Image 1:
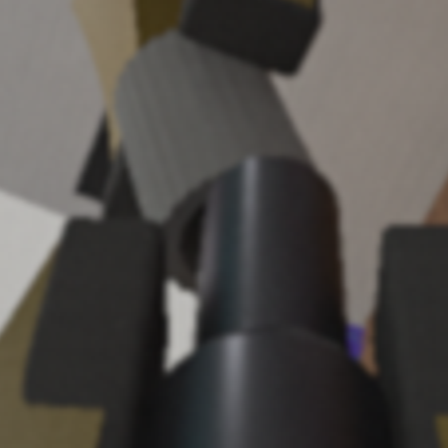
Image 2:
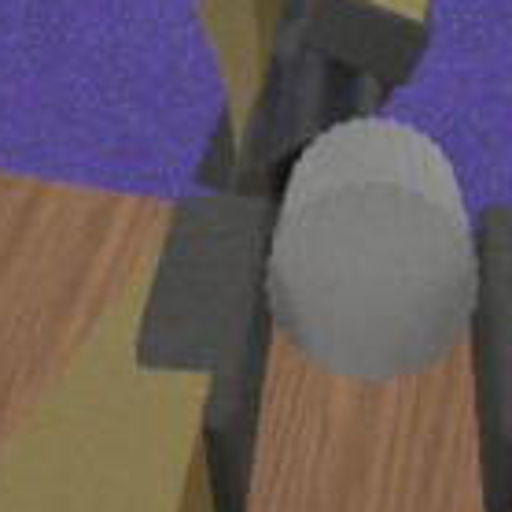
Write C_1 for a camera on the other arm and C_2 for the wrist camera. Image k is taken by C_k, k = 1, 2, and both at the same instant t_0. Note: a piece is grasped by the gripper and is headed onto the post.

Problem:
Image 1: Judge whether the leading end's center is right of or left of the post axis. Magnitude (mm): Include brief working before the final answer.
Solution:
Leading end at (247, 235), post at (273, 210)
Gap along the axis ≈ 2.6 mm
Pushed straight on, it lands at (246, 255)
Its miss has a component of 25.4 px left
Scale that way ≈ 12.44 px/mm
Offset = 25.4 / 12.44 = 2.0 mm
So: 2.0 mm left

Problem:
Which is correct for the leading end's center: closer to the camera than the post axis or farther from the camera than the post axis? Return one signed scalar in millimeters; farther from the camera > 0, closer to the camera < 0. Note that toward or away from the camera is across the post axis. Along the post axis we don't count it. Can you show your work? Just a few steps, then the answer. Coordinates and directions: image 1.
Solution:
Image 1: leading end at (247, 235), post at (273, 210)
Image 2: leading end at (373, 200), post at (320, 184)
Let g be the gap along the axis, d the offset away from image 1's camera, and s the offset to the right in image 1
s ≈ -2.0 mm
In image 1 it looks -2.1 mm out along the axis: 0.58 g - 0.81 d - 0.02 s = -2.1
In image 2 it looks 0.9 mm out along the axis: 0.57 g + 0.22 d + 0.79 s = 0.9
Solving: g = 2.6 mm, d = 4.5 mm
So: 4.5

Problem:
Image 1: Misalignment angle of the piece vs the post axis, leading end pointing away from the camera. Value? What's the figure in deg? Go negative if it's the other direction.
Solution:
6

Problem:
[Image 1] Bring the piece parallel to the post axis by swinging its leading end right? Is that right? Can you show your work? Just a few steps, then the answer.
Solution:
Leading end at (247, 235)
20 mm back along its center line: (191, 97)
If it were straight, that would be at (253, 113)
The difference has a component of 61.1 px left
At about 10.14 px/mm, that's 61.1 / 10.14 = 6.0 mm
Its rear end leans asin(6.0 / 20) = 17° that way, so its leading end points right
So: no
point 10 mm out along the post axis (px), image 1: (274, 143)
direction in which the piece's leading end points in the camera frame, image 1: [0.30, 0.51, -0.81]
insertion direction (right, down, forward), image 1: [0.00, 0.43, -0.90]
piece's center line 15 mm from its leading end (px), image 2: (372, 257)
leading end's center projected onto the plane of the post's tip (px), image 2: (373, 183)
